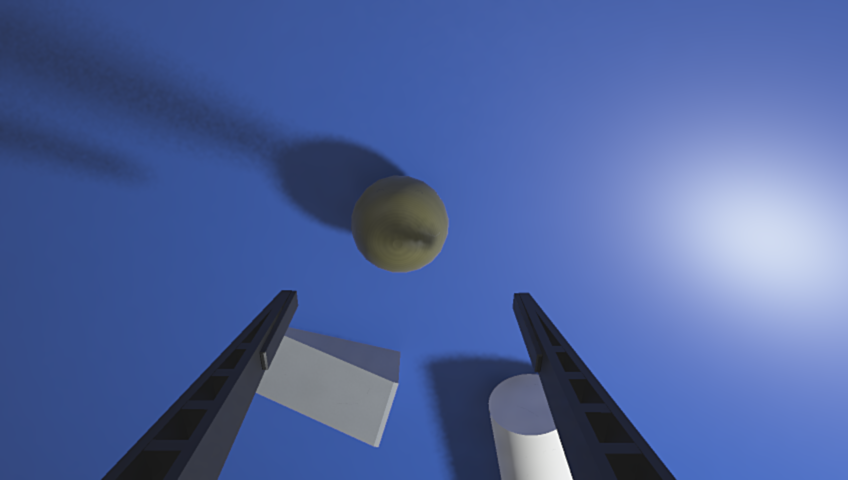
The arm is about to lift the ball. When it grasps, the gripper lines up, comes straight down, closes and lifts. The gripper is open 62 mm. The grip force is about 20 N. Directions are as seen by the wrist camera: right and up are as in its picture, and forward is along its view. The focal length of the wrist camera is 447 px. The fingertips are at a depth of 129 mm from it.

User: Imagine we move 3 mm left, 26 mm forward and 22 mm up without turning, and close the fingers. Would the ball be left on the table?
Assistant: No.

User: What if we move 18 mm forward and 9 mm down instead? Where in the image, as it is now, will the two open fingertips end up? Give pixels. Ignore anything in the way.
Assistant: [313, 317] and [502, 319]

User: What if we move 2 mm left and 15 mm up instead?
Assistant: [292, 244] and [507, 247]

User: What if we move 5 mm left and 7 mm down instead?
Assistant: [279, 323] and [494, 325]

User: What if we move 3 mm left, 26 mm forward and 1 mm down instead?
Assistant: [310, 291] and [489, 293]
